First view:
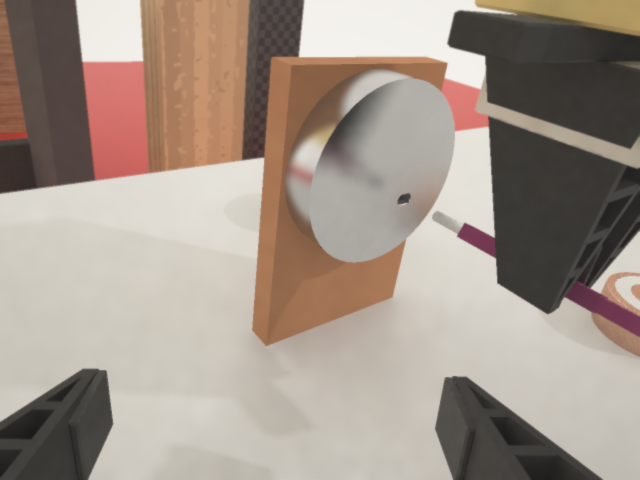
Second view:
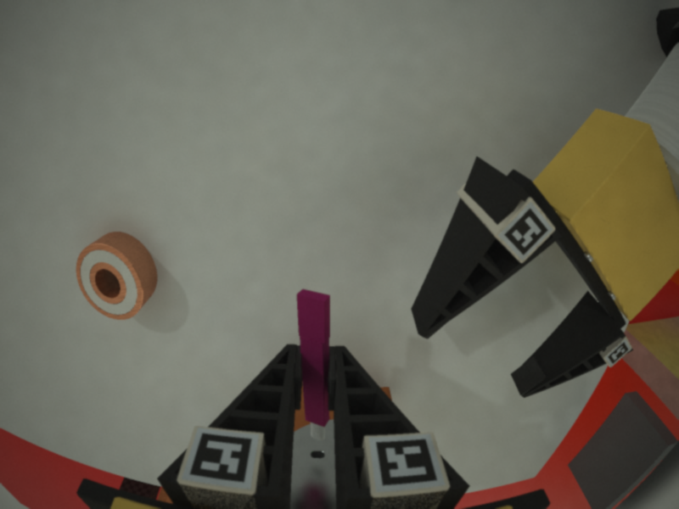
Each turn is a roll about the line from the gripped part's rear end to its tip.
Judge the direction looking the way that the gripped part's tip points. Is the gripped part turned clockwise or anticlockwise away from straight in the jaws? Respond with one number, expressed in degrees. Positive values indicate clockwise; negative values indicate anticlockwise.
26
